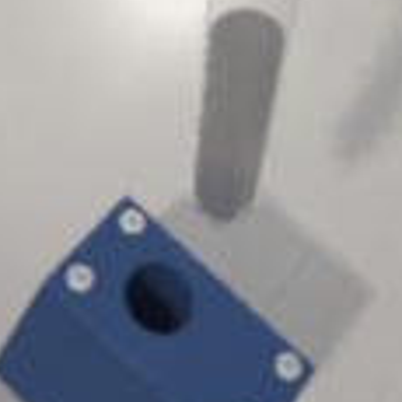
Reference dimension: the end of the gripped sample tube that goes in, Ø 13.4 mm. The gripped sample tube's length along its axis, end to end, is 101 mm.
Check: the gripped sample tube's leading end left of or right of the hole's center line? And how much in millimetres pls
0.1 mm left

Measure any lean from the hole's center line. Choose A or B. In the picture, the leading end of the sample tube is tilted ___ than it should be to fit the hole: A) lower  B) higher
A

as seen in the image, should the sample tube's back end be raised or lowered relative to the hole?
it should be lowered.

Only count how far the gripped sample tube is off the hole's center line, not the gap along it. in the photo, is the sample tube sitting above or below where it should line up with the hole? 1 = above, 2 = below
1

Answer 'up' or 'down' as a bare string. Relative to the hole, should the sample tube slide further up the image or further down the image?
down

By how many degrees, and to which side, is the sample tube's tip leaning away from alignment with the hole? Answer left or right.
16 degrees, right
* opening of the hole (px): [159, 297]
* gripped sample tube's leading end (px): [219, 222]
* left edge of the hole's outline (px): [124, 294]
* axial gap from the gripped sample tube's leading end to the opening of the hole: 37.2 mm
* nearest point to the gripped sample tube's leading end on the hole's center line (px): [220, 228]
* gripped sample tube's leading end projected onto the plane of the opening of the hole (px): [158, 292]
